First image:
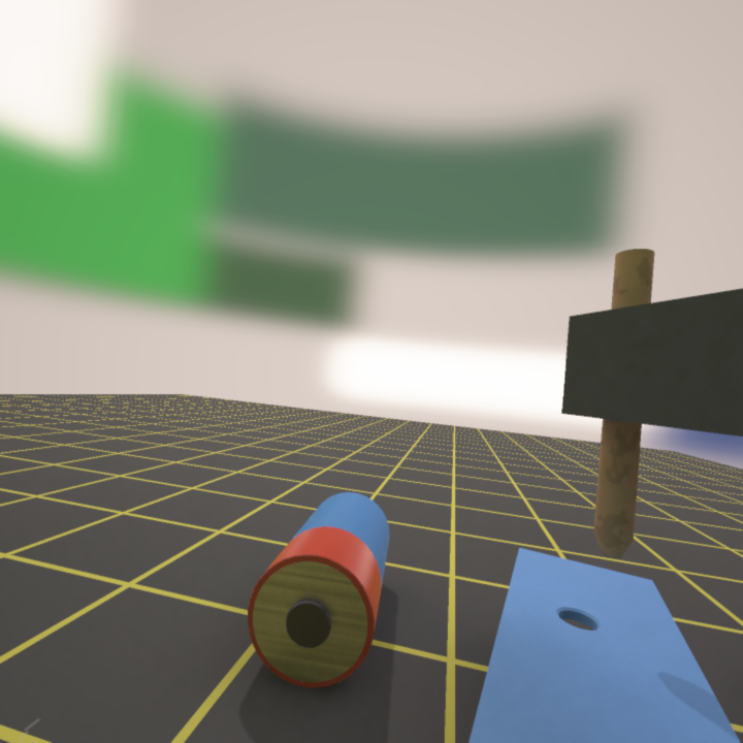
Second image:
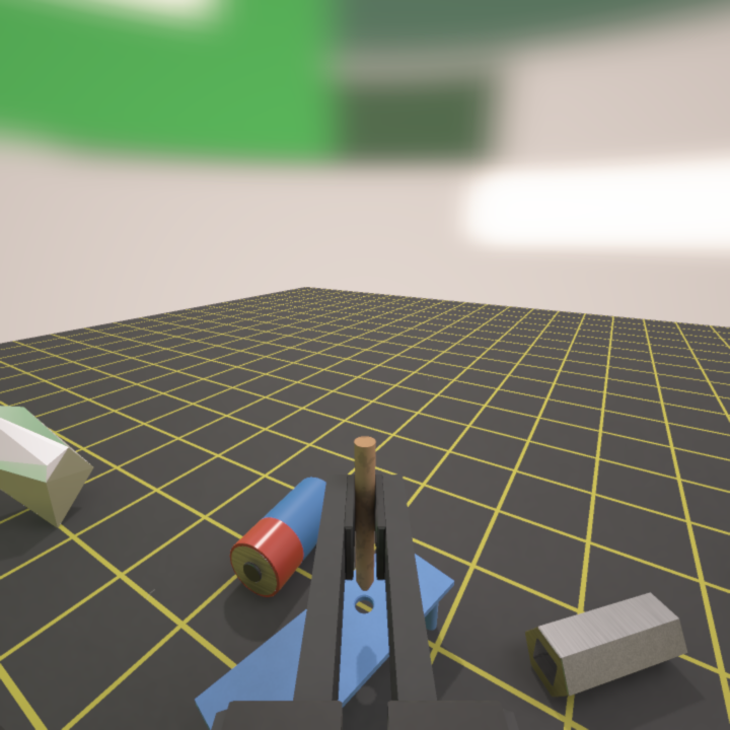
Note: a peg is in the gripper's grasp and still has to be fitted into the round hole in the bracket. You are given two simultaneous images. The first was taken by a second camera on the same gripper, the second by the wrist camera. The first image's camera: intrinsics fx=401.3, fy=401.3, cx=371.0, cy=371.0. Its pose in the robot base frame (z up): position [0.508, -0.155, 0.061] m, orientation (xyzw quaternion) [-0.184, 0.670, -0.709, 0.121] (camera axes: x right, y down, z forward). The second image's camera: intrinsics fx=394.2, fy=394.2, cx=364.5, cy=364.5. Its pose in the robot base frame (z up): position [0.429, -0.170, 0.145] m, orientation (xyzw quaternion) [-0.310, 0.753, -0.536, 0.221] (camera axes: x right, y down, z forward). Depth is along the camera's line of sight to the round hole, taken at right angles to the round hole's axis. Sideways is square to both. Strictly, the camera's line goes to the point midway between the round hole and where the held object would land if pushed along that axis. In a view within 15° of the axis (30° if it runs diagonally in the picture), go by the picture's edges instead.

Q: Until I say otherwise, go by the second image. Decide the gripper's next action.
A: Shift the peg 5 mm away from the camera. Then slide it straight in.

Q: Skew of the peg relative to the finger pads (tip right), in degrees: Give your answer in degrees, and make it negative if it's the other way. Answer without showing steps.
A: 0
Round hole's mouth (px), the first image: (578, 618)
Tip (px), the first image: (611, 555)
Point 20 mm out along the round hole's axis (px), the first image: (586, 509)
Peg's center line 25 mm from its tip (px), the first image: (622, 412)
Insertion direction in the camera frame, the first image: [-0.10, 0.99, -0.04]
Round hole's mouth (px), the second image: (364, 604)
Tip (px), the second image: (365, 587)
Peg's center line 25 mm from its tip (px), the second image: (365, 524)
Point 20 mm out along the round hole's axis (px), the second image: (364, 558)
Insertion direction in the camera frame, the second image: [0.00, 0.94, 0.33]
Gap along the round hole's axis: 14 mm
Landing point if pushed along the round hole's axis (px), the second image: (365, 618)
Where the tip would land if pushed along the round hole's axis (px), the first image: (605, 636)

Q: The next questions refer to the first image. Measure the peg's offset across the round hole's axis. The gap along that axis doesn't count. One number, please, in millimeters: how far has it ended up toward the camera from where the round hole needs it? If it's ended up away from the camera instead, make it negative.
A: +3 mm

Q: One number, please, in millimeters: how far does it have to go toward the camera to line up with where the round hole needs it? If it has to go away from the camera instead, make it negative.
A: -3 mm
